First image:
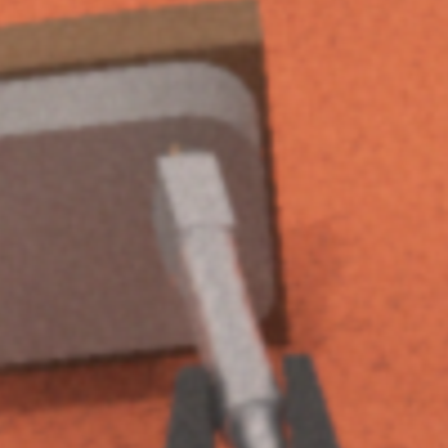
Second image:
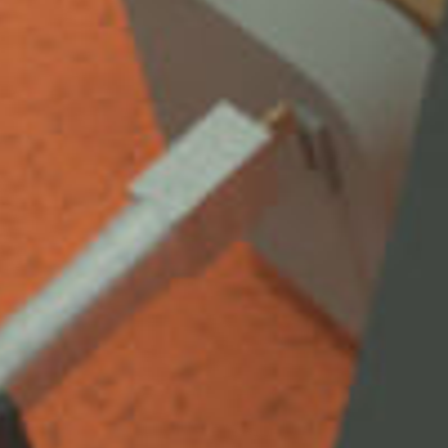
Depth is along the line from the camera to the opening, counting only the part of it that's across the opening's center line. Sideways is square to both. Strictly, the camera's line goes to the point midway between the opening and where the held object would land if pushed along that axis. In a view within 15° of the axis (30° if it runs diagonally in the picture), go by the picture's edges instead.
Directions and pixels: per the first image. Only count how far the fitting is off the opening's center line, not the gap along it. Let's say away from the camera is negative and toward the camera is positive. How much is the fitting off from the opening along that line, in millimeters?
+4.8 mm
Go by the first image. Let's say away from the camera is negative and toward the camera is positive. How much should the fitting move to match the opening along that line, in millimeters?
-4.8 mm
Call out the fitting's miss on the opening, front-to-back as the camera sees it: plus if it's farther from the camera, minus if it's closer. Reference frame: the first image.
-4.8 mm
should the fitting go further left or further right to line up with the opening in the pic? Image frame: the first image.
further right
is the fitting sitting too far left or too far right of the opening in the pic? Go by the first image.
too far left
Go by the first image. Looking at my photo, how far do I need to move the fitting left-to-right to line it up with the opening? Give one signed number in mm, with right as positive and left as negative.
+1.5 mm
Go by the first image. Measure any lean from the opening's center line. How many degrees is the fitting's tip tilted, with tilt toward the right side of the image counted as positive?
-9°
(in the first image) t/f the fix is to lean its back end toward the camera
true
